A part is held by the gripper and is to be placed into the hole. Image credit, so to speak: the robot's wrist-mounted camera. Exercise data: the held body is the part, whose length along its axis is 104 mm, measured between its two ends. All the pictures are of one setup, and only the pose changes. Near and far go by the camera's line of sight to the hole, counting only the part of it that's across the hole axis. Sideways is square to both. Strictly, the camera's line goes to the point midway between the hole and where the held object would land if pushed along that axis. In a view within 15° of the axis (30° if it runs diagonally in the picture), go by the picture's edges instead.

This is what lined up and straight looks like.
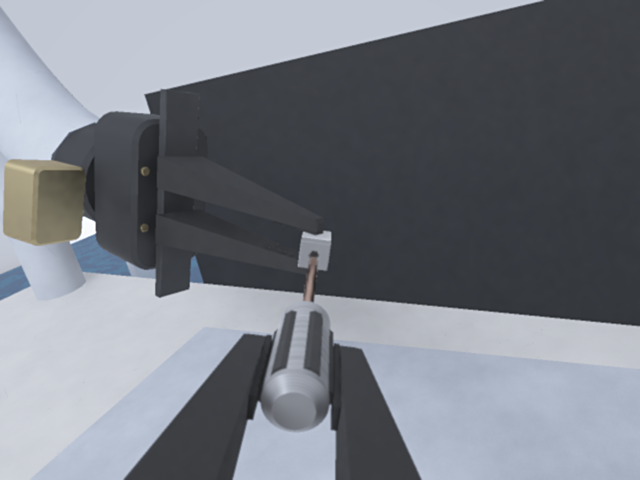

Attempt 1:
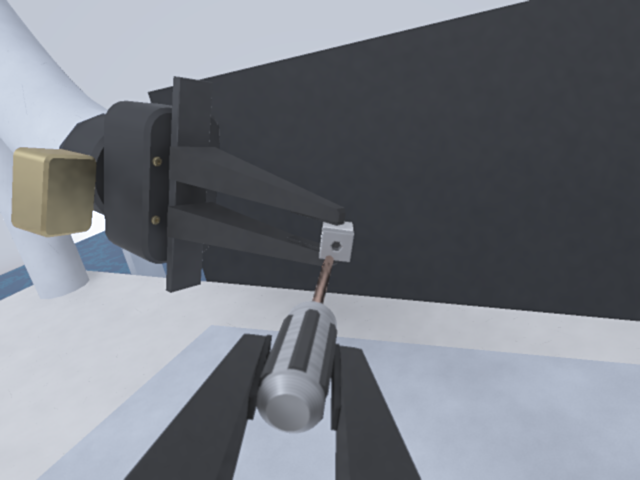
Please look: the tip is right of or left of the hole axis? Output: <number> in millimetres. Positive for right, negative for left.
-3.2
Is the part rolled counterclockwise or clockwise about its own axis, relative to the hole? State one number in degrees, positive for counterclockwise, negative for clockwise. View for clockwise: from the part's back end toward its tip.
+20
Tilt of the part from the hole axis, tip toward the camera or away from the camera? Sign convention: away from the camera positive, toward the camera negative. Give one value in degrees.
-1
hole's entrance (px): (336, 246)

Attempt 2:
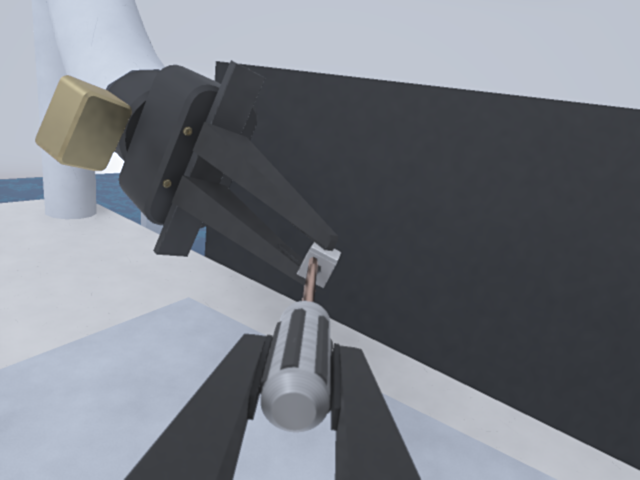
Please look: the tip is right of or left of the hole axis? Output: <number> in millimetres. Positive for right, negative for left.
-2.9
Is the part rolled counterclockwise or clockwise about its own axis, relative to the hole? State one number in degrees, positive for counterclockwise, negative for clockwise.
-1
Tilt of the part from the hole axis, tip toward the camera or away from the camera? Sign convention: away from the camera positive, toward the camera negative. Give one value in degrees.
0
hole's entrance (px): (316, 269)
